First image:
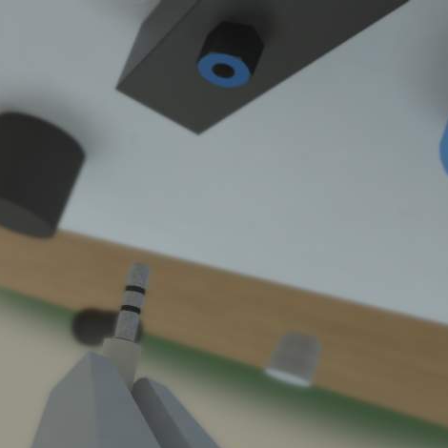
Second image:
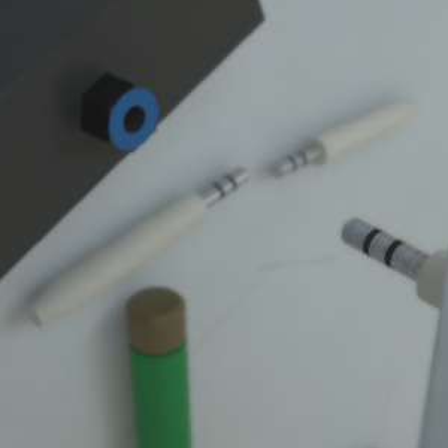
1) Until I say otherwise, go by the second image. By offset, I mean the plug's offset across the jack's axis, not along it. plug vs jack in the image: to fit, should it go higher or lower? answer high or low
high

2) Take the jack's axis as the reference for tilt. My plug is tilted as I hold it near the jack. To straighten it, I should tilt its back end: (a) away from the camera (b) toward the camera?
a

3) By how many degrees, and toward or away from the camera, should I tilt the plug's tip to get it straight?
9 degrees, toward the camera.

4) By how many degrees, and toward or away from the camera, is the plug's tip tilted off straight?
9 degrees, away from the camera.
